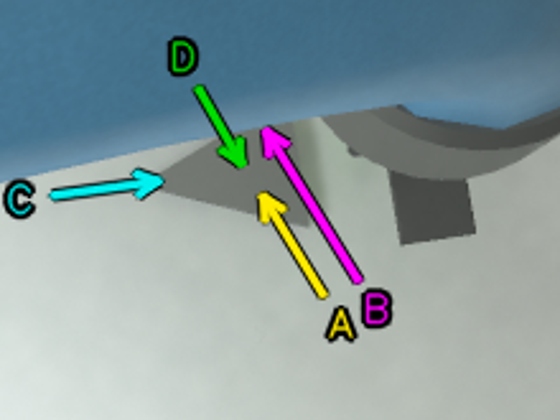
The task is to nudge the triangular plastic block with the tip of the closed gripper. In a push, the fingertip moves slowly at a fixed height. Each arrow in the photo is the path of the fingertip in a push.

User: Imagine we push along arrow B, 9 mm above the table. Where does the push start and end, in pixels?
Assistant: From [357, 279] to [266, 132]

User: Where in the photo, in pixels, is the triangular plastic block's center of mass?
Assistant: [246, 169]

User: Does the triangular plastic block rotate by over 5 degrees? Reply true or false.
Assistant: true
